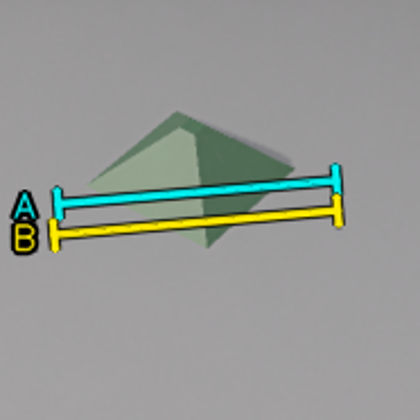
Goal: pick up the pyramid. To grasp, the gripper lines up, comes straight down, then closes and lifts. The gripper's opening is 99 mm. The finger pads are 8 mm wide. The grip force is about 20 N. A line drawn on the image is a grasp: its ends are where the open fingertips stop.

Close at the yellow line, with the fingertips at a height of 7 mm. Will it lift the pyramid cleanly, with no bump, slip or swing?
No.
